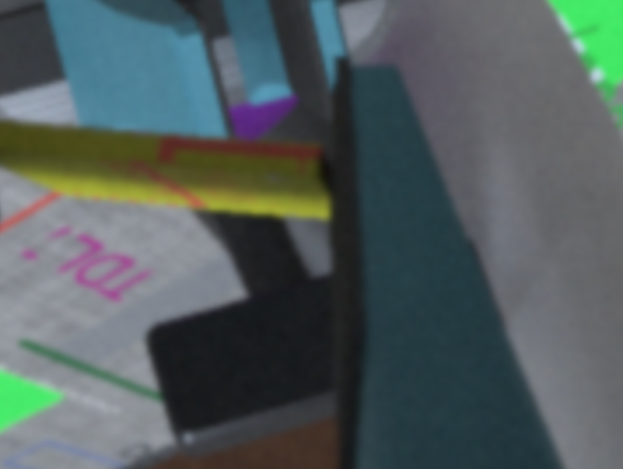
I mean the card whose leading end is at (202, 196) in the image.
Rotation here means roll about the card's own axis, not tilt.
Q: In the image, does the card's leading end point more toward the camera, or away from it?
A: Away
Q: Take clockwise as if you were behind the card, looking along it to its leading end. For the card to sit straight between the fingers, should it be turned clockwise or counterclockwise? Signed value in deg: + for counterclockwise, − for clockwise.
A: +4.8
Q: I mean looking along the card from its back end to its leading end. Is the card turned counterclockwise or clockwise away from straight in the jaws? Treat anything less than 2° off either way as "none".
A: Clockwise
